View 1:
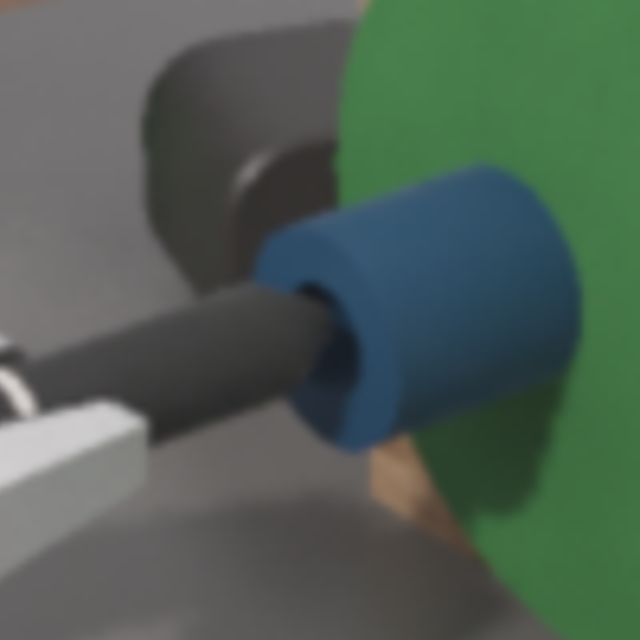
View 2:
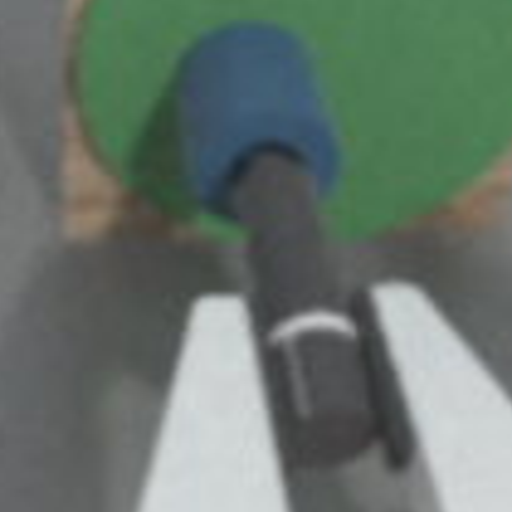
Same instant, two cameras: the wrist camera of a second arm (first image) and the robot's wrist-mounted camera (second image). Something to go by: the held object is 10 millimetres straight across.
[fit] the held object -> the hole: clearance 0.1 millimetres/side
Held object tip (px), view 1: x=322, y=320
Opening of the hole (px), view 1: x=323, y=339
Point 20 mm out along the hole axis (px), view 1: x=129, y=410
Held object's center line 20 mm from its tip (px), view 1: x=127, y=390
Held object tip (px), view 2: x=268, y=161
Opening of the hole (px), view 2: x=265, y=172
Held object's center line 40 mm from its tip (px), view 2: x=324, y=410
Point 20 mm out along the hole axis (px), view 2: x=291, y=284
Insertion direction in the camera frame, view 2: [0.00, -0.66, 0.76]
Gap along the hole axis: 0.2 mm
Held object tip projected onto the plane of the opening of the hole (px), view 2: x=268, y=160
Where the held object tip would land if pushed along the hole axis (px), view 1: x=323, y=319
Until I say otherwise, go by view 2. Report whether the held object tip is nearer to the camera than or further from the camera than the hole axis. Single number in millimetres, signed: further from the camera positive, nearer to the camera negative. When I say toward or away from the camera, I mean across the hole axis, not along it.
-1.8
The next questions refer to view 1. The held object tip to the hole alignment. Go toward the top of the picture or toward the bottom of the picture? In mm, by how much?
Down, 1.5 mm
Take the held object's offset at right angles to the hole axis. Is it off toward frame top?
Yes
